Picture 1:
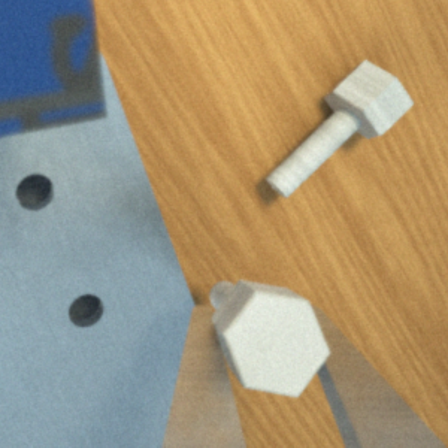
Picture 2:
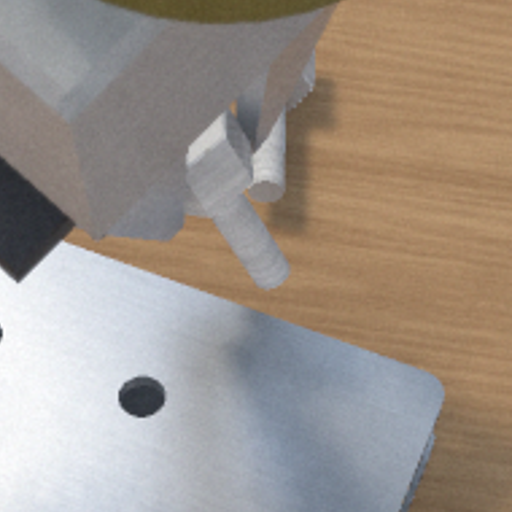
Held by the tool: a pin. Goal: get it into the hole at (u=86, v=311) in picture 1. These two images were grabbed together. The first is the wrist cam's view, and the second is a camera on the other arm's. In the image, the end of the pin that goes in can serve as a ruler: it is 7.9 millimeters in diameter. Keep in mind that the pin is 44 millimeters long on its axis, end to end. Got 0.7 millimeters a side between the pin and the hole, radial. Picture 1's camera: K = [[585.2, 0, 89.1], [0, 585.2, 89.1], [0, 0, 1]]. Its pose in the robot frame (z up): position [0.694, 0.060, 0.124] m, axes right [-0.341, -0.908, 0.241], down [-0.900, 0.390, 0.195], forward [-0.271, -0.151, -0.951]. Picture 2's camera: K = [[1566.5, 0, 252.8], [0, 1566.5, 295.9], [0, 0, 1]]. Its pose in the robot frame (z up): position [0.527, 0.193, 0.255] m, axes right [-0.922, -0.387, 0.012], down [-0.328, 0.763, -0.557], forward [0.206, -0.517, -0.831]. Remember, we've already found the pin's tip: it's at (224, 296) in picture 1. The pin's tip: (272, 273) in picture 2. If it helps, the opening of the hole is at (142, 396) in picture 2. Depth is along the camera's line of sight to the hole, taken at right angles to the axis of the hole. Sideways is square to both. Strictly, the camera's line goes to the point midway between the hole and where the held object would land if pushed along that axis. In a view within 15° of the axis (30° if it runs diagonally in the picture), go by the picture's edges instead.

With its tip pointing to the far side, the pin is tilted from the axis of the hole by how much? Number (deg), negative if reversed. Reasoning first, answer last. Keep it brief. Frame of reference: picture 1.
If it were straight, the pin would be seen about 40° from end-on
It's seen about 17° from end-on
Its back end leans 40 - 17 = 23° to the near side, so its tip points to the far side
Final answer: 23
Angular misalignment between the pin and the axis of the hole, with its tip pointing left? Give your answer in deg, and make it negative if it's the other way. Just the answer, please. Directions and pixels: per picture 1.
-1
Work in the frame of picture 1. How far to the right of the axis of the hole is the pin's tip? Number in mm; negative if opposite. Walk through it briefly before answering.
Tip at (224, 296), hole at (86, 311)
Gap along the axis ≈ 2.8 mm
Pushed straight in, it lands at (219, 290)
Its miss has a component of 123.1 px right
Scale that way ≈ 3.83 px/mm
Offset = 123.1 / 3.83 = 32.1 mm
Final answer: 32.1
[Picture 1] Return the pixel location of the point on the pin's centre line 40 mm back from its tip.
(270, 338)
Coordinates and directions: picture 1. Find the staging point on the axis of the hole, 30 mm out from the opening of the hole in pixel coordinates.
(120, 391)
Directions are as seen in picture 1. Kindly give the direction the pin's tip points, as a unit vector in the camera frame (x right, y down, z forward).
[0.00, 0.14, 0.99]
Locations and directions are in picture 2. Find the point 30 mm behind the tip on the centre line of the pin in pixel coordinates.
(210, 180)
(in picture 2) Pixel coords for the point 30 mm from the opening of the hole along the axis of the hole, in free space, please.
(134, 311)
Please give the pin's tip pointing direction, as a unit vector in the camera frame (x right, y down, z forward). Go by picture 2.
[0.39, 0.57, 0.73]
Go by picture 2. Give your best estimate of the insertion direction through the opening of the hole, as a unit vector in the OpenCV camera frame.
[-0.01, 0.56, 0.83]
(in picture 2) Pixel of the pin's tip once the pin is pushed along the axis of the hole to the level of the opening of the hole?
(271, 281)
